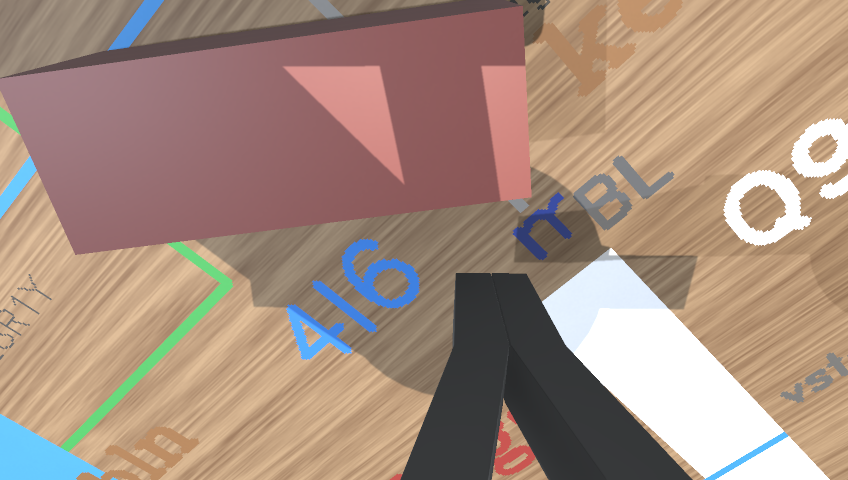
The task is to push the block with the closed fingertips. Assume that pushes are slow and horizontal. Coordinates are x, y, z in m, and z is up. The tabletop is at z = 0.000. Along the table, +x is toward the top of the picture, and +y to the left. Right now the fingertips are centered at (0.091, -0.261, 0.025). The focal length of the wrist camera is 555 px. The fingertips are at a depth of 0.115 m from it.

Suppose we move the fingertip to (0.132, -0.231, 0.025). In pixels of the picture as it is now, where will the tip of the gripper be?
(326, 101)

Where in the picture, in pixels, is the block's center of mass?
(297, 117)

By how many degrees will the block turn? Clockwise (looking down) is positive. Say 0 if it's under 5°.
-23

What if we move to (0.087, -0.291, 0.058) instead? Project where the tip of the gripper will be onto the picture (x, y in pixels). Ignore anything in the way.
(705, 425)

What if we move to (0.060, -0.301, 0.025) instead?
(653, 412)

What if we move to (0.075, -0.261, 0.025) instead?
(485, 362)

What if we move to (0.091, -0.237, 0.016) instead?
(376, 279)

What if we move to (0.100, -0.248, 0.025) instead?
(425, 260)
